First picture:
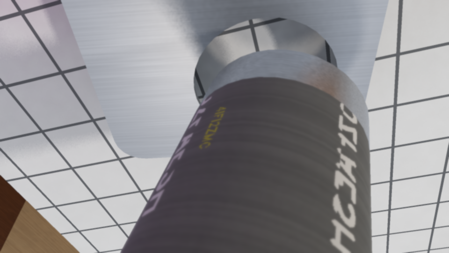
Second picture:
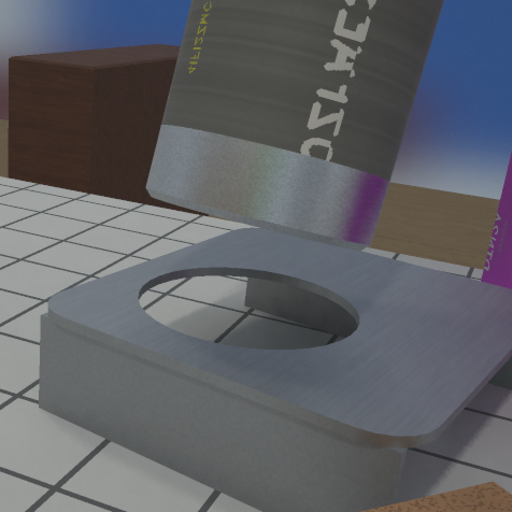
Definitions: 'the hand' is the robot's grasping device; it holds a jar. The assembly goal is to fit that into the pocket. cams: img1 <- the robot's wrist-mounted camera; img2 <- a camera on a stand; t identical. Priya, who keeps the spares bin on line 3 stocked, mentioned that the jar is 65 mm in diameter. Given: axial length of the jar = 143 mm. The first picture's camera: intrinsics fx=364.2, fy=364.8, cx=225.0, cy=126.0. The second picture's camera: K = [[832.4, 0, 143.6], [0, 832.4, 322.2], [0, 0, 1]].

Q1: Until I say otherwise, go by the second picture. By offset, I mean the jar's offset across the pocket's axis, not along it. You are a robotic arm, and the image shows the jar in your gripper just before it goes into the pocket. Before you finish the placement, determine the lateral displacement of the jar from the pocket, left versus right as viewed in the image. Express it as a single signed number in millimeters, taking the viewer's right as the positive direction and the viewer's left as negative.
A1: -0.9 mm
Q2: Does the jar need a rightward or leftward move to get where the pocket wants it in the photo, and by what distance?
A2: Rightward, 0.9 mm
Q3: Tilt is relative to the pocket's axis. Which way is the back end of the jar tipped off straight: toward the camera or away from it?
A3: The back end is tipped away from the camera.
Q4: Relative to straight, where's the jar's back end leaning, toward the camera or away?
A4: It's leaning away from the camera.
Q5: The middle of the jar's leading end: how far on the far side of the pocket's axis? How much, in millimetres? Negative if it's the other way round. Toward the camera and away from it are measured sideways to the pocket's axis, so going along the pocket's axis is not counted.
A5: -5.5
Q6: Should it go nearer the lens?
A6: No
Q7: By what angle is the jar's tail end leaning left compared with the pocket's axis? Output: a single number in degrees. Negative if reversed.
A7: -8
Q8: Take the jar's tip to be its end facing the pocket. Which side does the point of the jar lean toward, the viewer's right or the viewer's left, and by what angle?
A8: The viewer's left, 8°
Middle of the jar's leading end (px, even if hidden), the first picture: (283, 118)
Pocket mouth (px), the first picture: (265, 84)
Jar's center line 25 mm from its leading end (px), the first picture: (272, 162)
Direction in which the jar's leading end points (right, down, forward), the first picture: [0.27, -0.64, 0.72]
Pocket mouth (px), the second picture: (247, 303)
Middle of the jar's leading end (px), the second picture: (254, 222)
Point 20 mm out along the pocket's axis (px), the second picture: (255, 240)
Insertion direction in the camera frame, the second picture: [-0.07, 0.92, 0.38]
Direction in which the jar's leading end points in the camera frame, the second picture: [-0.24, 0.95, 0.18]
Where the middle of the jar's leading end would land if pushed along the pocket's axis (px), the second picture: (243, 309)
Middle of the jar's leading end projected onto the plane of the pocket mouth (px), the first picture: (276, 81)
